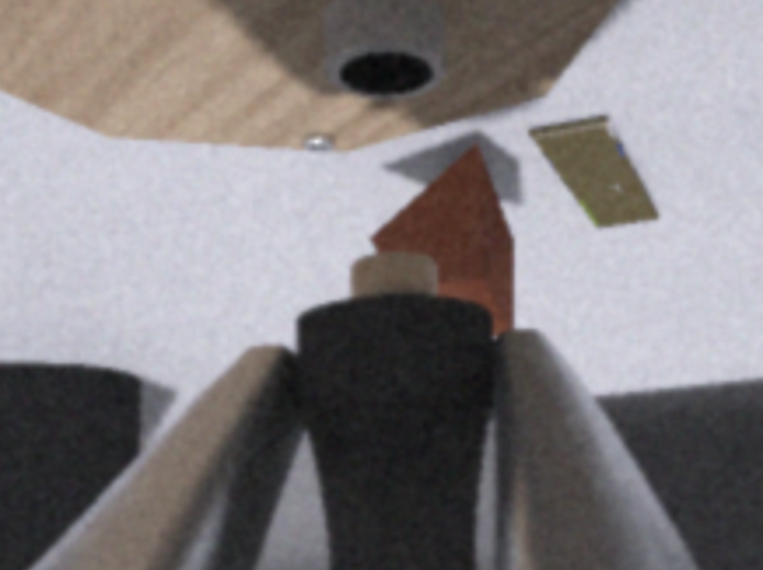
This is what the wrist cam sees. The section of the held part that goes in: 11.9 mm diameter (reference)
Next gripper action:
It's lined up and straight, so slide it straight in.
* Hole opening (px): [386, 74]
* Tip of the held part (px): [393, 264]
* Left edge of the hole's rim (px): [338, 75]
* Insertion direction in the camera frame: [-0.05, -0.97, 0.24]
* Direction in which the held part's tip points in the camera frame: [-0.05, -0.97, 0.24]

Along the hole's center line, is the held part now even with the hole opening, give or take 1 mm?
No
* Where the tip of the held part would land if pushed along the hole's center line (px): [386, 74]
